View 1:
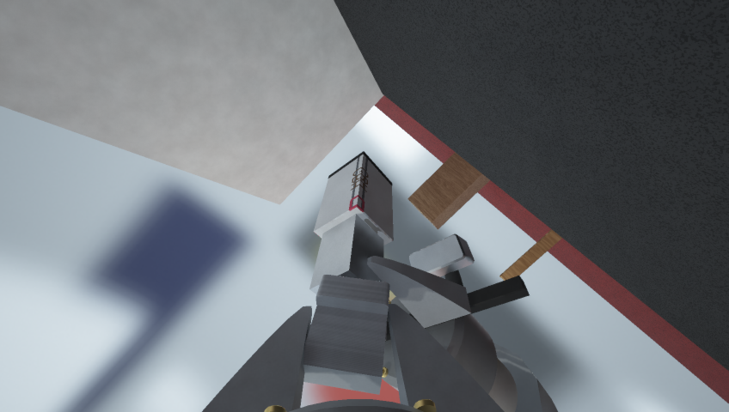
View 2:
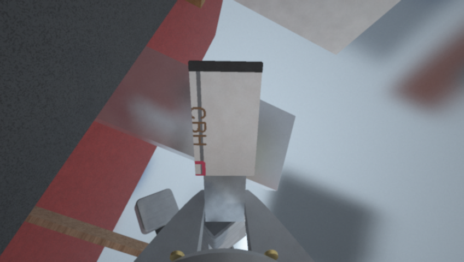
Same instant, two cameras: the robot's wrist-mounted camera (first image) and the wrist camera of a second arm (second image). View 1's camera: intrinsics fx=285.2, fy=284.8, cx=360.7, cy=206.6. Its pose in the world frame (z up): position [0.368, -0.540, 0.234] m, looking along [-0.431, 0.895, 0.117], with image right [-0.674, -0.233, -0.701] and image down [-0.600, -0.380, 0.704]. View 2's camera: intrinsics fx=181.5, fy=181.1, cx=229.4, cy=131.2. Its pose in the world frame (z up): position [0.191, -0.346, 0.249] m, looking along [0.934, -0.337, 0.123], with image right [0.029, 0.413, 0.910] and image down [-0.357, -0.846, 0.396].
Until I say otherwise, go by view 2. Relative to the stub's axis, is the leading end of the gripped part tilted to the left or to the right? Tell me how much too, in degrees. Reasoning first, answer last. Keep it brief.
Leading end at (217, 212)
30 mm back along its center line: (219, 240)
If it were straight, that would be at (217, 242)
The difference has a component of 1.6 px to the right
At about 1.3 px/mm, that's 1.6 / 1.3 = 1.2 mm
Its back end leans asin(1.2 / 30) = 2° that way, so its leading end points to the left
Final answer: 2 degrees left
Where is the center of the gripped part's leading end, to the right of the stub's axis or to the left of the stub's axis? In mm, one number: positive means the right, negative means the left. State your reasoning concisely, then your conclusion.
Leading end at (217, 212), stub at (224, 207)
Gap along the axis ≈ 3.9 mm
Pushed straight on, it lands at (217, 208)
Its miss has a component of 7.3 px to the left
Scale that way ≈ 1.43 px/mm
Offset = 7.3 / 1.43 = 5.1 mm
Final answer: -5.1
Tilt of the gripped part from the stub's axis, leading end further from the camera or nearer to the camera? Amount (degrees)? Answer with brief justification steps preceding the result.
Leading end at (217, 212)
30 mm back along its center line: (219, 240)
If it were straight, that would be at (217, 242)
The difference has a component of 2.6 px further from the camera
At about 1.19 px/mm, that's 2.6 / 1.19 = 2.2 mm
Its back end leans asin(2.2 / 30) = 4° that way, so its leading end points nearer to the camera
Final answer: 4 degrees nearer
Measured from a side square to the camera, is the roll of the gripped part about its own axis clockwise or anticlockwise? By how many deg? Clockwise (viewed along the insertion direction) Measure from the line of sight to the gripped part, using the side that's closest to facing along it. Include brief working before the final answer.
Across its leading end, its midline runs from (200, 224) to (232, 201)
Square to the camera, that would run from (196, 214) to (237, 210)
So it's rolled about 35° clockwise
Final answer: 35 degrees clockwise
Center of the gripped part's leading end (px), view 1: (355, 298)
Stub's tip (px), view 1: (346, 293)
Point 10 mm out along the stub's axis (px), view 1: (344, 313)
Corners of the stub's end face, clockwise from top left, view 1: (309, 289), (349, 270), (383, 297), (344, 313)
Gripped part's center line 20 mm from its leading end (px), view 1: (347, 341)
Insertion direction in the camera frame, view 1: [0.07, -0.63, 0.77]
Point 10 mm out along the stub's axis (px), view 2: (224, 218)
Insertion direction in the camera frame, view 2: [0.02, -0.93, -0.36]
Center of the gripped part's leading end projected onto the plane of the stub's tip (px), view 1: (356, 291)
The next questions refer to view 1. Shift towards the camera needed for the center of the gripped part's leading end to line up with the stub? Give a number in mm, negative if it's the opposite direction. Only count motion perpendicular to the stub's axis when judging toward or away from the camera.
-2.9
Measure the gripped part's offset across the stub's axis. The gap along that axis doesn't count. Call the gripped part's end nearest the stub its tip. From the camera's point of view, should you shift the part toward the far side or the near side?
The far side
